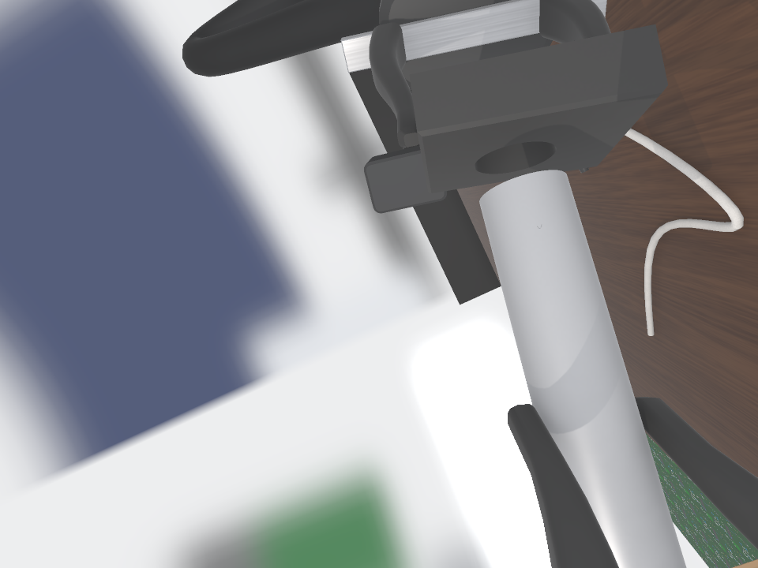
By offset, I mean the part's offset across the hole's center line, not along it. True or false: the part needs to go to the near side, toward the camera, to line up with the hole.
False
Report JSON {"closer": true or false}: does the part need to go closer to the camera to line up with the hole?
{"closer": false}
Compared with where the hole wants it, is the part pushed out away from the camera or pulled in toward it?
Pulled in
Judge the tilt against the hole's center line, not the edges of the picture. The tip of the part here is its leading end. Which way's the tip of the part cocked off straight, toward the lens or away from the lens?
Away
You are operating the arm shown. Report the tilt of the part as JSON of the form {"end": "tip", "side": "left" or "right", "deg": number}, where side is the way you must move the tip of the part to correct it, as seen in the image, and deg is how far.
{"end": "tip", "side": "right", "deg": 6}
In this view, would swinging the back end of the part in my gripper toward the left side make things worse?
No
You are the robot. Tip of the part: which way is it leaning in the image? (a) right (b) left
b
